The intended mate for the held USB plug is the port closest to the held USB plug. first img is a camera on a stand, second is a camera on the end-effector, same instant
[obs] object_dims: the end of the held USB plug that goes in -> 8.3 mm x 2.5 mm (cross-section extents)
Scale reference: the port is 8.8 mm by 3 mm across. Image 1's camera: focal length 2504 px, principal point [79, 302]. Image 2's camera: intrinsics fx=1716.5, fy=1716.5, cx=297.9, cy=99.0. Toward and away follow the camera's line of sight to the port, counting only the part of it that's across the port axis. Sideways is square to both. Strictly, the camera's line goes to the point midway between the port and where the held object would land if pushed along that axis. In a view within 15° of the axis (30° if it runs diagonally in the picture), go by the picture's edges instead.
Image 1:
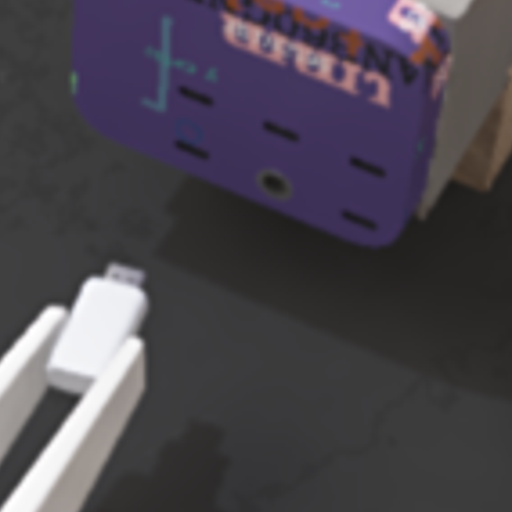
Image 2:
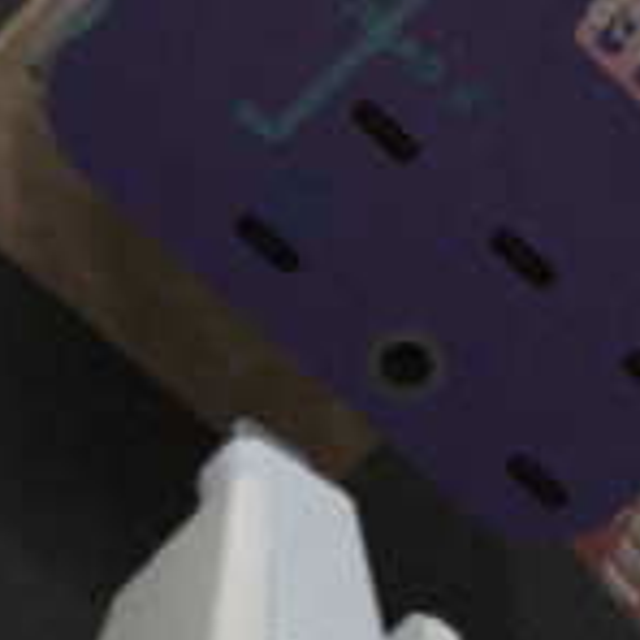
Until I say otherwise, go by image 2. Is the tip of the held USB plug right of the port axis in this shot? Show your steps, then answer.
Tip at [268, 446], port at [268, 244]
Gap along the axis ≈ 36.7 mm
Pushed straight in, it lands at [284, 273]
Its miss has a component of 19.1 px right
Scale that way ≈ 9.28 px/mm
Offset = 19.1 / 9.28 = 2.1 mm
Final answer: yes

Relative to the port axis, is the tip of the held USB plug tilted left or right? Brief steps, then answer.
Tip at [268, 446]
20 mm back along its center line: [292, 596]
If it were straight, that would be at [256, 580]
The difference has a component of 37.9 px right
At about 13.0 px/mm, that's 37.9 / 13.0 = 2.9 mm
Its back end leans asin(2.9 / 20) = 8° that way, so its tip points left
Final answer: left

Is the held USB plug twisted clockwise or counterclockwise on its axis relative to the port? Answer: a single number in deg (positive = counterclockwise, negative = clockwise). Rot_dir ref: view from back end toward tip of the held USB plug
4

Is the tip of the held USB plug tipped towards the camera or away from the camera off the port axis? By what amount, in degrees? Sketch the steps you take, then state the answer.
Tip at [268, 446]
20 mm back along its center line: [292, 596]
If it were straight, that would be at [256, 580]
The difference has a component of 14.2 px away from the camera
At about 11.13 px/mm, that's 14.2 / 11.13 = 1.3 mm
Its back end leans asin(1.3 / 20) = 4° that way, so its tip points towards the camera
Final answer: towards, 4 degrees

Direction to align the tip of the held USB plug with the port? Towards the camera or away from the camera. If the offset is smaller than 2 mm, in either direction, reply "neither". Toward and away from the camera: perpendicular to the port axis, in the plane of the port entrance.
towards

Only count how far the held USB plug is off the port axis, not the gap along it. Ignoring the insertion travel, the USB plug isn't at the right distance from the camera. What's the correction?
Bring it closer to the camera.
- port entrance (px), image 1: [192, 150]
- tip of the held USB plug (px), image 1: [128, 271]
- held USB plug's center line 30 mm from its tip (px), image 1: [80, 373]
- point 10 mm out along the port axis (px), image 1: [171, 179]
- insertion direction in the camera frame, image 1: [0.49, -0.69, 0.53]
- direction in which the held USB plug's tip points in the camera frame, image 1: [0.34, -0.72, 0.60]
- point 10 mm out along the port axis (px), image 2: [263, 283]
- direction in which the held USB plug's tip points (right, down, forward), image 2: [-0.11, -0.39, 0.91]
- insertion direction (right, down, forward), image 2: [0.03, -0.32, 0.95]
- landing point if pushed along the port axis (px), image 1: [206, 159]

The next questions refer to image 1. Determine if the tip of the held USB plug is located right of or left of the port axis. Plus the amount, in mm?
right, 3.8 mm

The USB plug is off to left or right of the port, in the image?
Right
